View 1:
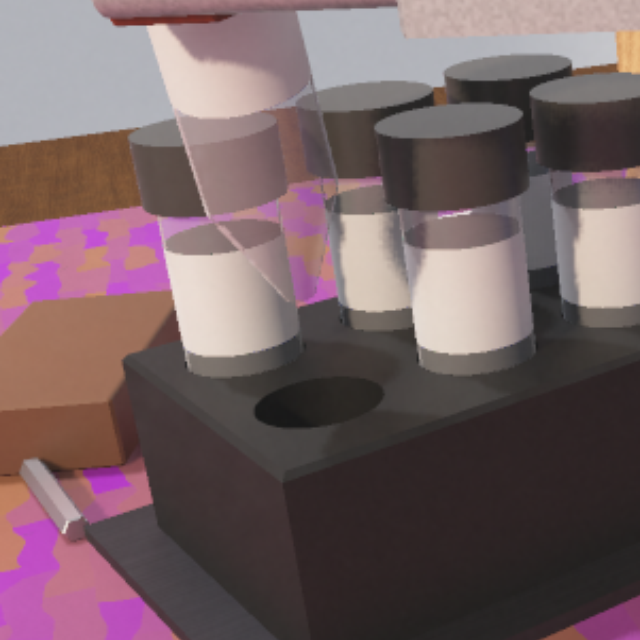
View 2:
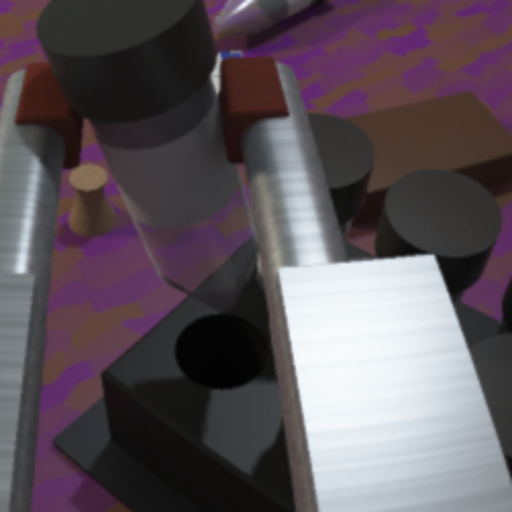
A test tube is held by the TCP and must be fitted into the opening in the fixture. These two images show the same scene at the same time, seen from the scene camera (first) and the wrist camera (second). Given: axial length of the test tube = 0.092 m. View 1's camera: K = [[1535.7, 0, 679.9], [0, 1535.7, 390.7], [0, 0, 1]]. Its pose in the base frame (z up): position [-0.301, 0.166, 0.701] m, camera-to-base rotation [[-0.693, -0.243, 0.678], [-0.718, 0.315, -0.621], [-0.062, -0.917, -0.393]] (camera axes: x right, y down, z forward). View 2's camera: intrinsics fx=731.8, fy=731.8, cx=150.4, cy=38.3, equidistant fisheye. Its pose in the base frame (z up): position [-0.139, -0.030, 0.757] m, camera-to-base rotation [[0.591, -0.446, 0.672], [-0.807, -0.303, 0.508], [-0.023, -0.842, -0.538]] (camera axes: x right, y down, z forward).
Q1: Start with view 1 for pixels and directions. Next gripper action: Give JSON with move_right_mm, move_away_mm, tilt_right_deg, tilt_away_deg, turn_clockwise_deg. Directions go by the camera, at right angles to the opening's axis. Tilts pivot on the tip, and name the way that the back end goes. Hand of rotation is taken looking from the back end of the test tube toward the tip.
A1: {"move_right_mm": 0.2, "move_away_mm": 0.3, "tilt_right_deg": 5, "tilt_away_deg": 14, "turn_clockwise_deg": 0}
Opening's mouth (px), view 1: [319, 401]
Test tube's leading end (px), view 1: [299, 293]
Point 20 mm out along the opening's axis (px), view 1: [303, 309]
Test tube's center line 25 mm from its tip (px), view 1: [269, 184]
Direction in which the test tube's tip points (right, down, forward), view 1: [0.08, 0.79, 0.61]
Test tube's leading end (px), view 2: [224, 301]
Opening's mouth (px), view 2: [221, 350]
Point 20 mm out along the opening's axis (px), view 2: [225, 309]
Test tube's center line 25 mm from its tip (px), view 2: [202, 242]
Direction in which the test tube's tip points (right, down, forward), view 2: [0.27, 0.80, 0.54]
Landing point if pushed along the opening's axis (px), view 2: [220, 350]
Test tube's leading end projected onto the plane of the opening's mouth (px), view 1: [318, 402]
